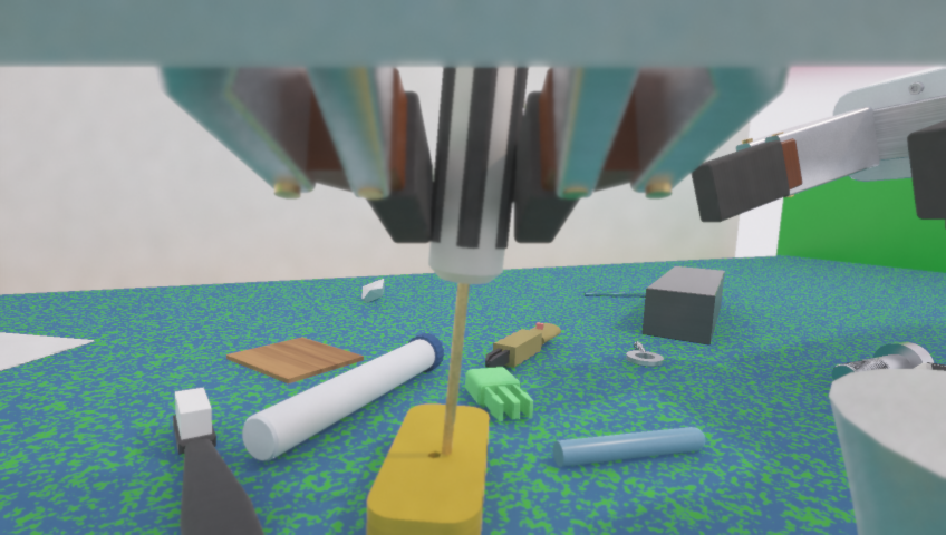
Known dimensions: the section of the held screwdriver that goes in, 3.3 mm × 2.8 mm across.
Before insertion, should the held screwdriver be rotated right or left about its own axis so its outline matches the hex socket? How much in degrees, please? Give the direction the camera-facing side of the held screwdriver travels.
Can't tell exactly from this view: probably between 17° left and 30° right. I'd look again from closer, or from another side.

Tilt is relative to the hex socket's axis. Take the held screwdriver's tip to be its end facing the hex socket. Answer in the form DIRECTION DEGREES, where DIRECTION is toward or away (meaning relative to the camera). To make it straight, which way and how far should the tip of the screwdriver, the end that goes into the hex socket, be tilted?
toward 3

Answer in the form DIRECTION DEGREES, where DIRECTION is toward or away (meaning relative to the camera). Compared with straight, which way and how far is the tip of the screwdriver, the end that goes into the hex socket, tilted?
away 3

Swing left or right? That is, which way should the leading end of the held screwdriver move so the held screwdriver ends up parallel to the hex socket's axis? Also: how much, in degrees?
right, 3°

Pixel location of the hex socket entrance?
(434, 454)

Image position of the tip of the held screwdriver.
(446, 452)

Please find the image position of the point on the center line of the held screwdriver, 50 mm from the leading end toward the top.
(463, 288)

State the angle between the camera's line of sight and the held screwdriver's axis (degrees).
59°

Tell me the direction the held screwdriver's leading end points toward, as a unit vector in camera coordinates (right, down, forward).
[-0.10, 0.98, 0.19]

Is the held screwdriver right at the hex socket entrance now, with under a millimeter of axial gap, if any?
yes

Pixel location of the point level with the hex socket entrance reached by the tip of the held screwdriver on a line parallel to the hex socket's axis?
(446, 455)
